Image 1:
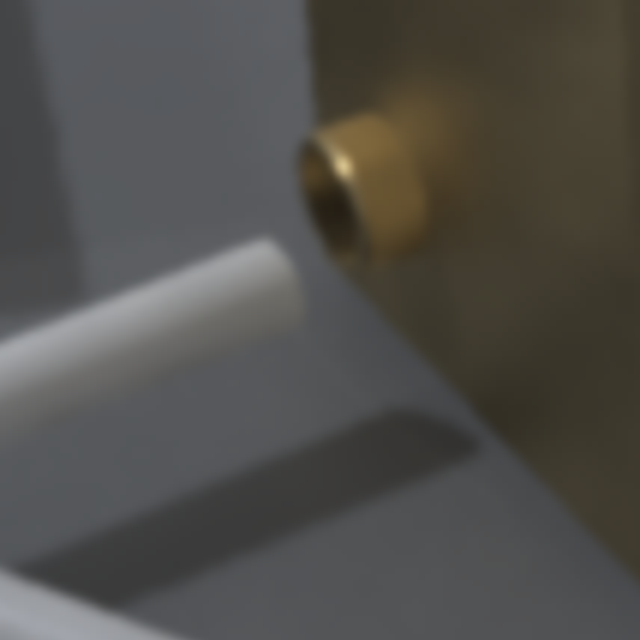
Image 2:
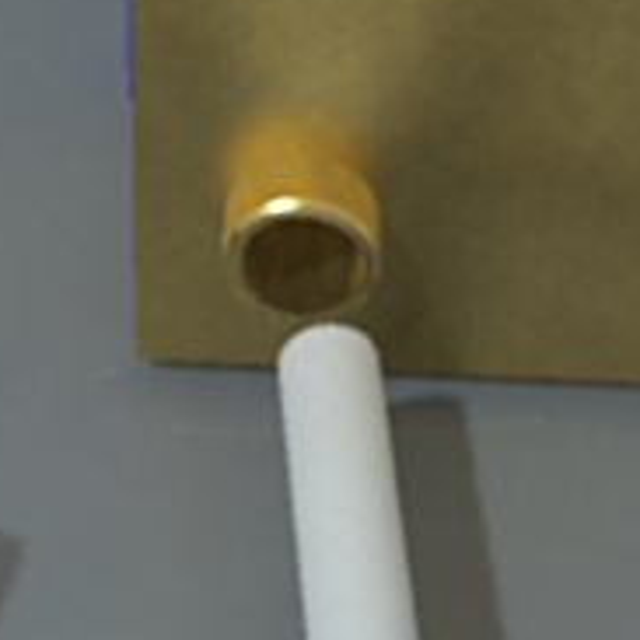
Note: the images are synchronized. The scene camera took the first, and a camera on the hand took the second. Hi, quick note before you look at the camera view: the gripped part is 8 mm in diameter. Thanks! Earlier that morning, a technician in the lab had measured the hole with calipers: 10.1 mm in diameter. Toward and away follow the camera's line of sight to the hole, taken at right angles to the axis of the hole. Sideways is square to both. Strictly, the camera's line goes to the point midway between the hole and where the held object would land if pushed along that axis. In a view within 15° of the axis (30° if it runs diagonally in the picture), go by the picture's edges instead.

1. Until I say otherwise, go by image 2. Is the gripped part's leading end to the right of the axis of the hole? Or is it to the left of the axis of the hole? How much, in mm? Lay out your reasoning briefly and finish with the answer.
Tip at (328,364), hole at (302,266)
Gap along the axis ≈ 6.7 mm
Pushed straight in, it lands at (328,310)
Its miss has a component of 26.1 px right
Scale that way ≈ 12.22 px/mm
Offset = 26.1 / 12.22 = 2.1 mm
Answer: Right, 2.1 mm

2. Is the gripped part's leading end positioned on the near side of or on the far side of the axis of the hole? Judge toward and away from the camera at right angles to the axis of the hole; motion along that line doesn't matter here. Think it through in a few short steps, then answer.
Image 2: tip at (328,364), hole at (302,266)
Image 1: tip at (279,284), hole at (330,205)
Let g be the gap along the axis, d the offset away from image 2's camera, and s the offset to the right in image 2
s ≈ 2.1 mm
In image 2 it looks 7.7 mm out along the axis: 0.63 g + 0.78 d - 0.01 s = 7.7
In image 1 it looks 6.5 mm out along the axis: 0.93 g + 0.21 d - 0.3 s = 6.5
Solving: g = 6.6 mm, d = 4.5 mm
Answer: Far side

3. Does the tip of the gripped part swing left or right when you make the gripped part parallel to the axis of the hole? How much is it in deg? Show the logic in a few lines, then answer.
Tip at (328,364)
20 mm back along its center line: (350,539)
If it were straight, that would be at (329,539)
The difference has a component of 20.9 px right
At about 13.1 px/mm, that's 20.9 / 13.1 = 1.6 mm
Its back end leans asin(1.6 / 20) = 5° that way, so its tip points left
Answer: Right, 5°

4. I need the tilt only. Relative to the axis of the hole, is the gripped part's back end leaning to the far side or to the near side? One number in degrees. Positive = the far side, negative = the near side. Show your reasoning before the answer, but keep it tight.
If it were straight, the gripped part would be seen about 41° from end-on
It's seen about 41° from end-on
Its back end leans 41 - 41 = 0°
Answer: 0

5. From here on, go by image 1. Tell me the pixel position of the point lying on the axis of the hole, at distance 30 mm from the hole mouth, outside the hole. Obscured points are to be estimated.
(23,309)

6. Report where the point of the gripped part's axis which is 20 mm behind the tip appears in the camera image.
(83,364)

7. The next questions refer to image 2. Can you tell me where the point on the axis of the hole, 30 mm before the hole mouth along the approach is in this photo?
(300,527)

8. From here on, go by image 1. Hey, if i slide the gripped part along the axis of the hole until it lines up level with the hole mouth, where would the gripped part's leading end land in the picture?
(346,261)
